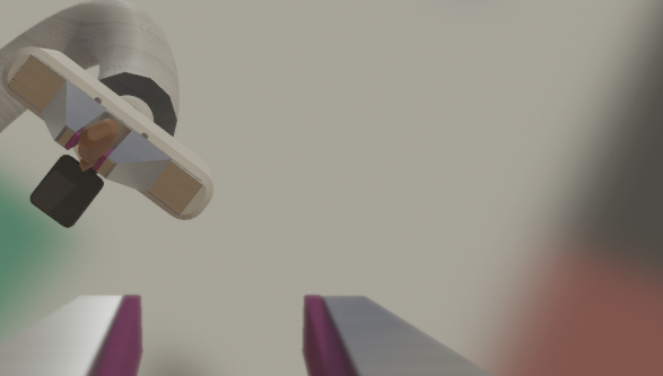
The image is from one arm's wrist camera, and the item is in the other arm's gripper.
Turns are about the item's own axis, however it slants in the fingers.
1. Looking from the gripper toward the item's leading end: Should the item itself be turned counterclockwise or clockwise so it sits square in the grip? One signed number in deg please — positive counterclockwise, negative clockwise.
-26
